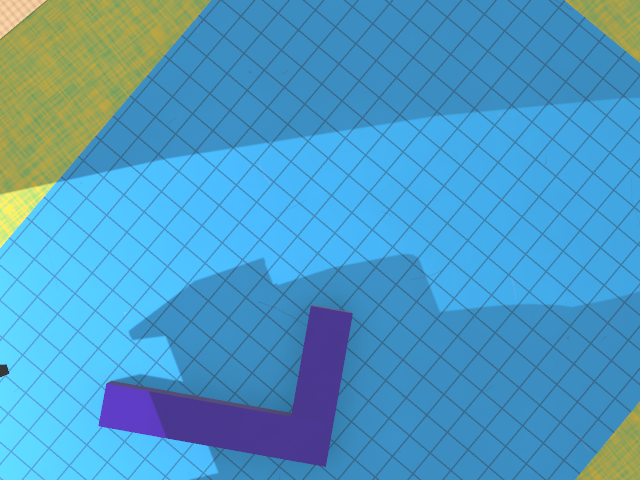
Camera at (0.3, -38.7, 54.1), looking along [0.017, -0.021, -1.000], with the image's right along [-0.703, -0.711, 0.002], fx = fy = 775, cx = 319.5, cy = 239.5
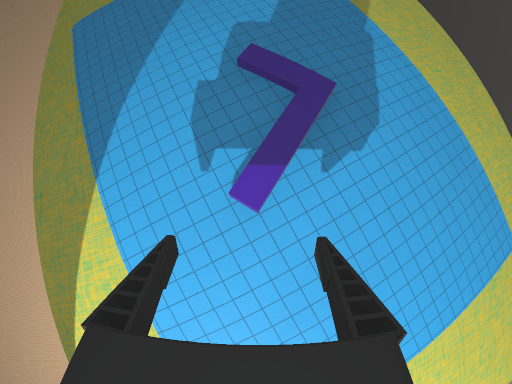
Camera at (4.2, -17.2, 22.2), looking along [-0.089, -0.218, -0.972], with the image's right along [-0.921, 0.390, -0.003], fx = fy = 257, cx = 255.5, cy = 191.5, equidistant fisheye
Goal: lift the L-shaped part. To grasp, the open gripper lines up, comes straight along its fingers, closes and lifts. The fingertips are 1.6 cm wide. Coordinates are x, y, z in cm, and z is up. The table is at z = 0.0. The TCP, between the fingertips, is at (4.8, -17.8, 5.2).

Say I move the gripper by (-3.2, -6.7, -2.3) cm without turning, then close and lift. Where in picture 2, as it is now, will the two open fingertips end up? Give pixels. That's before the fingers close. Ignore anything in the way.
(195, 154) and (308, 154)

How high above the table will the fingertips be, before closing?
3.0 cm

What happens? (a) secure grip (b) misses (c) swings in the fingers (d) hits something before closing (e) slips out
b
